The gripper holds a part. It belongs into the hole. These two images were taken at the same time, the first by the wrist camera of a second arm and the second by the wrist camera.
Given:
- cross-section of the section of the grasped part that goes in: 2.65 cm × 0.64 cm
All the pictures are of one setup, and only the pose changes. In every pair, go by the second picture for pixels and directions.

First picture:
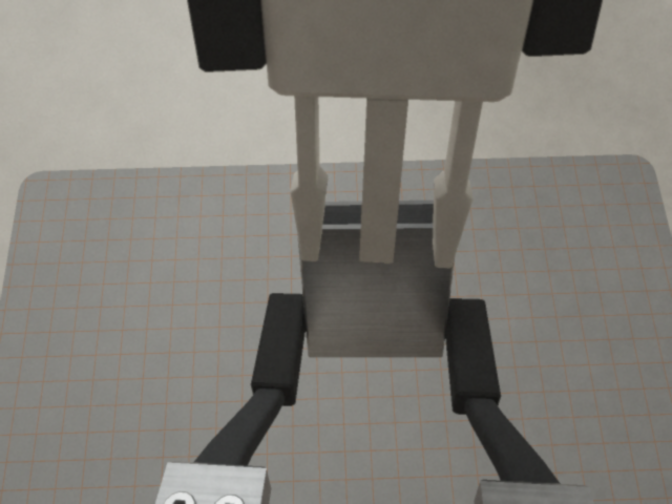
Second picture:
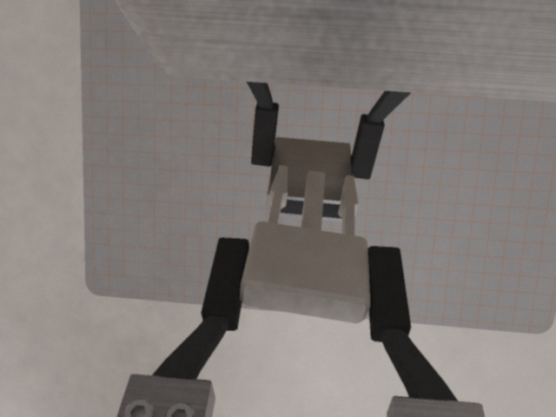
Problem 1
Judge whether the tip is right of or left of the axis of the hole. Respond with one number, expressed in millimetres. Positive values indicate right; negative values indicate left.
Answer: 1.7
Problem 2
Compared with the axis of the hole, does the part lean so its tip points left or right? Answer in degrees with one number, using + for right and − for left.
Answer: 1.9
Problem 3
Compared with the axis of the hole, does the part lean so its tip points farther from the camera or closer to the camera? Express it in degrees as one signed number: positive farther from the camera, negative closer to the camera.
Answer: 4.4
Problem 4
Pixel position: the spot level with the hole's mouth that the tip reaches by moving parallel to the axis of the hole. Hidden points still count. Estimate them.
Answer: (315, 171)
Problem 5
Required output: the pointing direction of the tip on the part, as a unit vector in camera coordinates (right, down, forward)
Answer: [0.13, -0.63, 0.76]

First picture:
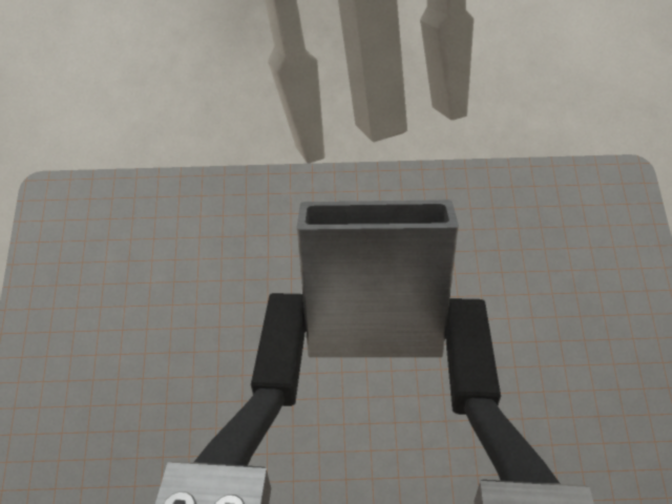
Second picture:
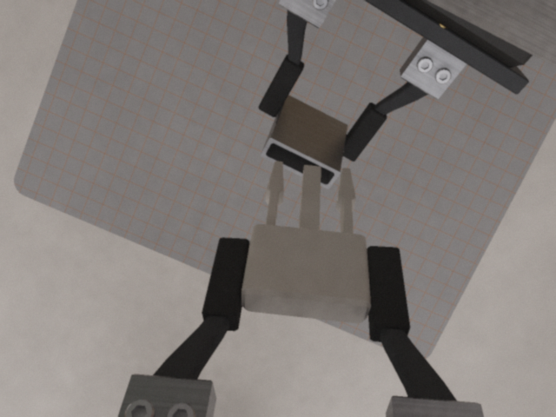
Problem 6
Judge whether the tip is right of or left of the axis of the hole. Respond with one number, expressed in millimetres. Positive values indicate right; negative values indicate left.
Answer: 4.5
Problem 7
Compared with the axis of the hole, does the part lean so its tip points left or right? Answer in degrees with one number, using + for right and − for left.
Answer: -6.7
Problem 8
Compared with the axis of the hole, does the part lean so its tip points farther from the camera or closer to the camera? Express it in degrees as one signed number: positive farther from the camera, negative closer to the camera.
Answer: -1.2
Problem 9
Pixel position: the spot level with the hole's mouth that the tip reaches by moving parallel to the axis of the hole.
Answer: (321, 131)
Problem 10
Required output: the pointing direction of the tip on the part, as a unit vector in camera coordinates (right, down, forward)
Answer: [0.10, -0.69, 0.72]

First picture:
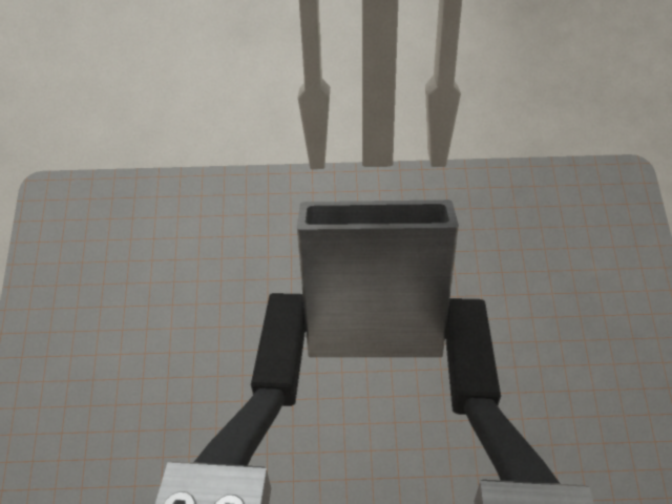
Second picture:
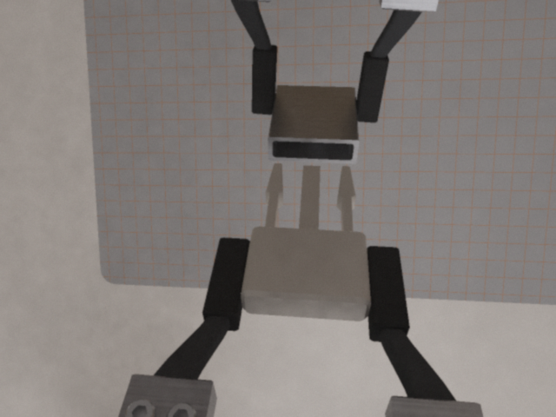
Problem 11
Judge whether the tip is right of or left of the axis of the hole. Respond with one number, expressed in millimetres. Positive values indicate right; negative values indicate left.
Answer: 0.0
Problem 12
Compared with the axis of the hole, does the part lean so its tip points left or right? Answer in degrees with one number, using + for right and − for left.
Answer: 0.0
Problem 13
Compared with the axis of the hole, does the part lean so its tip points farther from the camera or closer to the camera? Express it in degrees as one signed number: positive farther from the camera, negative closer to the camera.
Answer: 0.0
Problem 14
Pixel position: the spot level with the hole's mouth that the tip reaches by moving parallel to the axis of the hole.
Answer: (312, 150)
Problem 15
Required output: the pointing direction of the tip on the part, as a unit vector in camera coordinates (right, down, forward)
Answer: [0.10, -0.69, 0.72]

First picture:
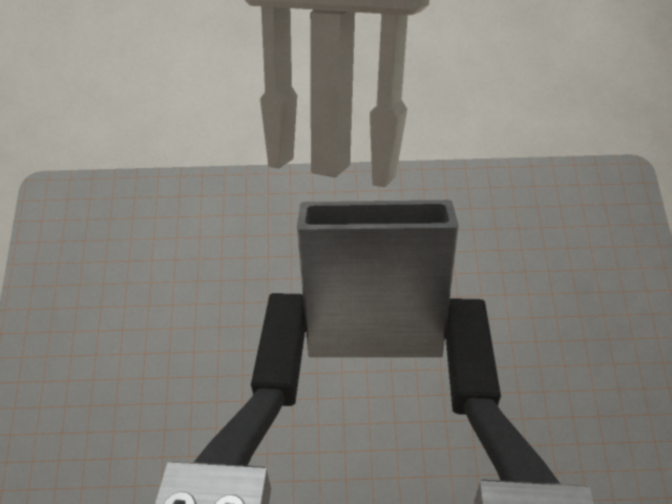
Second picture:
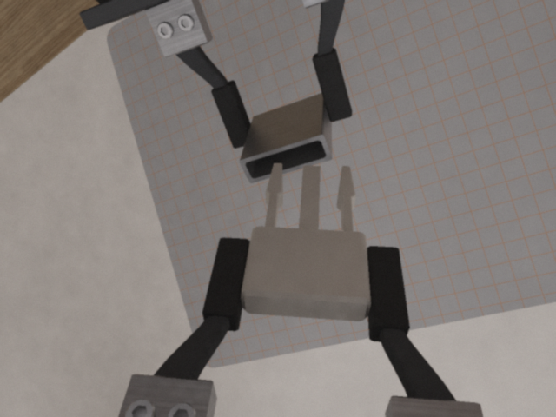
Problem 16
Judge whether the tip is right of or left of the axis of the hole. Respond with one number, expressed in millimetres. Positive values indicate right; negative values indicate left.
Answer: 8.9
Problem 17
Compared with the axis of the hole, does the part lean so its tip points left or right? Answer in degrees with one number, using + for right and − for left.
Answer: -0.7
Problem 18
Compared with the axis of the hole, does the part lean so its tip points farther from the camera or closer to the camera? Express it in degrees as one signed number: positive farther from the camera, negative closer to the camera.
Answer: -7.4
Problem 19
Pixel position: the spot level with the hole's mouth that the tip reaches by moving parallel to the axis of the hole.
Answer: (312, 159)
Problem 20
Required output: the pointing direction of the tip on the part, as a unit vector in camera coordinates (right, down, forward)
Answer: [0.10, -0.69, 0.72]

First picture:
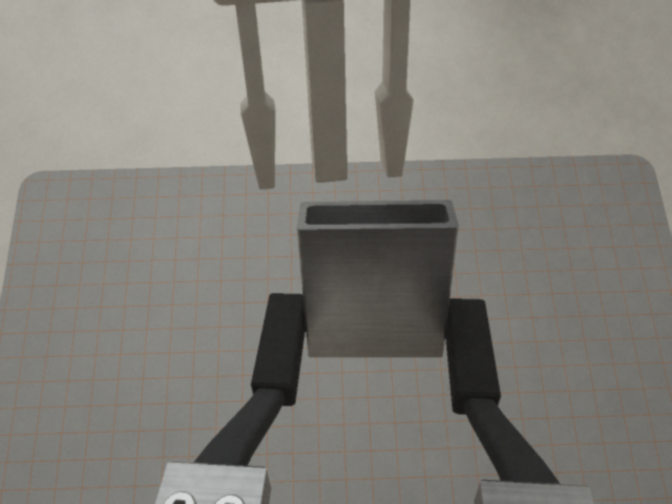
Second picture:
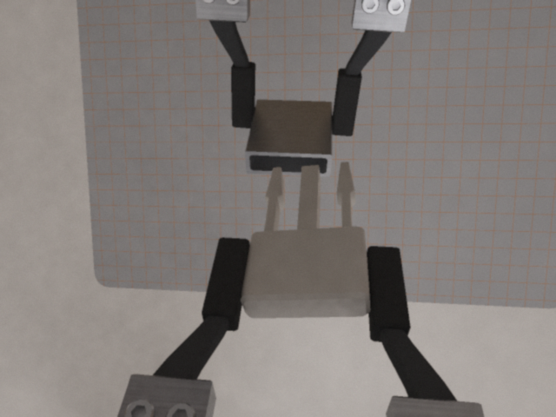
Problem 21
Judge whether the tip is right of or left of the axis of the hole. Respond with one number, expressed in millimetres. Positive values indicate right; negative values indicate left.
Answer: 7.9
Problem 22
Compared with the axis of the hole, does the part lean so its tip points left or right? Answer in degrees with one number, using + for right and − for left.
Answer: 0.0
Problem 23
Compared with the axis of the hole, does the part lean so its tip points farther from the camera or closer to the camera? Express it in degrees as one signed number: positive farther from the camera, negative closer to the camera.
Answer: 0.0
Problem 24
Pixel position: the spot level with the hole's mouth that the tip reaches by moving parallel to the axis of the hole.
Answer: (312, 148)
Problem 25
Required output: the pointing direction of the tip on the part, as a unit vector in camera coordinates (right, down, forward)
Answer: [0.10, -0.69, 0.72]
